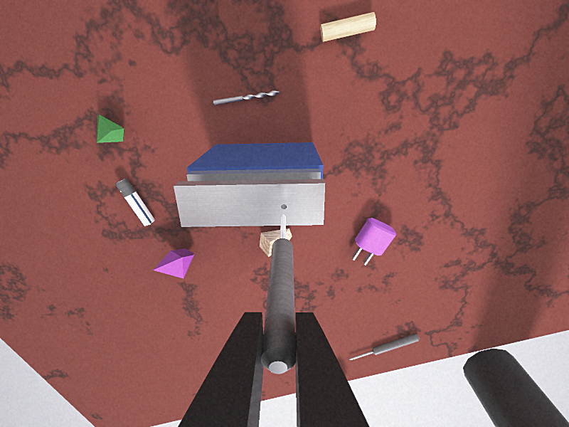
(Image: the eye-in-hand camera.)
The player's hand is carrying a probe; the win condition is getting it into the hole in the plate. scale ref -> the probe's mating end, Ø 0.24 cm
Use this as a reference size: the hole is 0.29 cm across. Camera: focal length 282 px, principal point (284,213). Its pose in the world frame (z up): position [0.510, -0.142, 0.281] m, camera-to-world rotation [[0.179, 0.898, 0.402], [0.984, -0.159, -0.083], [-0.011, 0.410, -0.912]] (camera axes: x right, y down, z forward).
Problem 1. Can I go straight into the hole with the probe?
Yes. It's lined up and straight, so slide it straight in.

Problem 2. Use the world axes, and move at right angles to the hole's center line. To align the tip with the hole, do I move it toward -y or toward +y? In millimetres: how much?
+y, 0.1 mm

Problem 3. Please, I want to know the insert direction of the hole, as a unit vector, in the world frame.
[0.00, 0.00, -1.00]

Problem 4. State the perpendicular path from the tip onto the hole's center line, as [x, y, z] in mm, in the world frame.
[-0.2, 0.1, 0.0]

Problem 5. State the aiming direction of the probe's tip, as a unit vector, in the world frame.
[0.00, 0.00, -1.00]
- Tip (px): (283,214)
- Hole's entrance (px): (283,206)
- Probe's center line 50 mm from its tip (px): (281,276)
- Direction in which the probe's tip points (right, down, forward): [0.01, -0.41, 0.91]
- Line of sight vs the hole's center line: 23°
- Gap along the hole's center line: 9.2 mm
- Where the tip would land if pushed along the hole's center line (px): (283,207)
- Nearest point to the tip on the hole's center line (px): (283,214)
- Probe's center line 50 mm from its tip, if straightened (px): (281,276)
